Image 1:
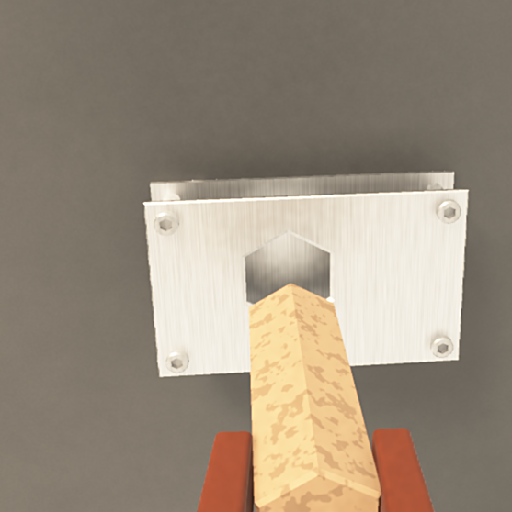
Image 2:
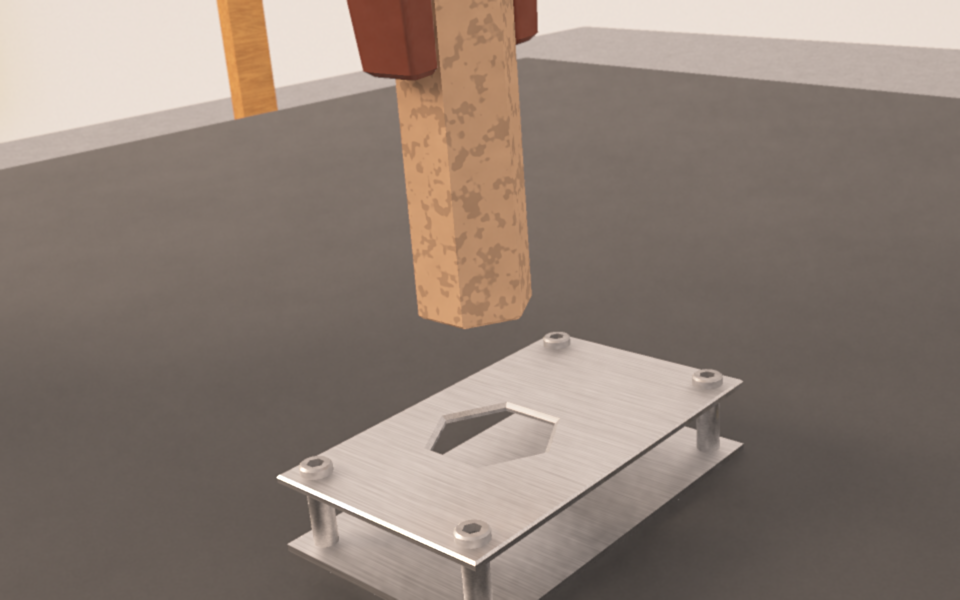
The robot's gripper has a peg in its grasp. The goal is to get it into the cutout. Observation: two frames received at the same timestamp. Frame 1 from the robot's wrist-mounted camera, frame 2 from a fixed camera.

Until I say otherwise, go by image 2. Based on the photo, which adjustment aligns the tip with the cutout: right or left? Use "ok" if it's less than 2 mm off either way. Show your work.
Tip at [476, 308], cutout at [493, 433]
Gap along the axis ≈ 27.0 mm
Pushed straight in, it lands at [486, 433]
Its miss has a component of 6.2 px left
Scale that way ≈ 4.94 px/mm
Offset = 6.2 / 4.94 = 1.3 mm
=> ok
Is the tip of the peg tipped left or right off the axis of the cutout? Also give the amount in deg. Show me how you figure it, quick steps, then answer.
Tip at [476, 308]
50 mm back along its center line: [455, 48]
If it were straight, that would be at [453, 49]
The difference has a component of 1.3 px right
At about 5.56 px/mm, that's 1.3 / 5.56 = 0.2 mm
Its rear end leans asin(0.2 / 50) = 0° that way
=> 0 degrees
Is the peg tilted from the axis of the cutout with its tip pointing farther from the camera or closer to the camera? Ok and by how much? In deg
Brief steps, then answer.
If it were straight, the peg would be seen about 69° from end-on
It's seen about 70° from end-on
Its rear end leans 70 - 69 = 1° farther from the camera, so its tip points closer to the camera
=> closer, 1 degree
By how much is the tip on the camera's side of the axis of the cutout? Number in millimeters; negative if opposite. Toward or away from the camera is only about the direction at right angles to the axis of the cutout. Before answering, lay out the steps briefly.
Image 2: tip at [476, 308], cutout at [493, 433]
Image 1: tip at [291, 325], cutout at [288, 278]
Let g be the gap along the axis, d the offset away from image 2's camera, and s the offset to the right in image 2
s ≈ -1.3 mm
In image 2 it looks 24.2 mm out along the axis: 0.89 g + 0.45 d = 24.2
In image 1 it looks 11.0 mm out along the axis: 0.44 g - 0.56 d + 0.7 s = 11.0
Solving: g = 27.2 mm, d = 0.1 mm
=> -0.1
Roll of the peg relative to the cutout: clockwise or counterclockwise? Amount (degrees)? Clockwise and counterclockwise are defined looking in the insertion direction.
0 degrees
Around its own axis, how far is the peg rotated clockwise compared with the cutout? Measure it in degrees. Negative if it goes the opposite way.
0
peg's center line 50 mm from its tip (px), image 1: [311, 468]
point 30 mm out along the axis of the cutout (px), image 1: [295, 335]
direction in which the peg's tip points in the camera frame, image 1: [-0.09, -0.32, 0.94]
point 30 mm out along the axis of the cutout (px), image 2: [481, 294]
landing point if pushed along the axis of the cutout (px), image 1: [285, 275]
